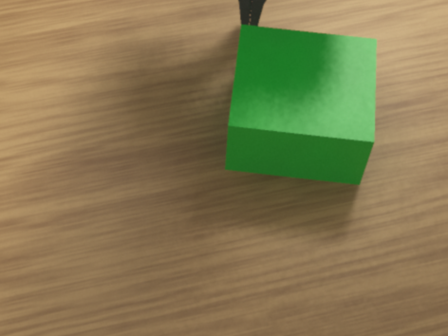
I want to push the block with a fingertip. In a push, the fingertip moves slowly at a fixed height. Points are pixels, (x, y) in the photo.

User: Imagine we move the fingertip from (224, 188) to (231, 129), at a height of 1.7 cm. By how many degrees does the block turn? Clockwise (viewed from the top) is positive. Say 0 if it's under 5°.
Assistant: 19
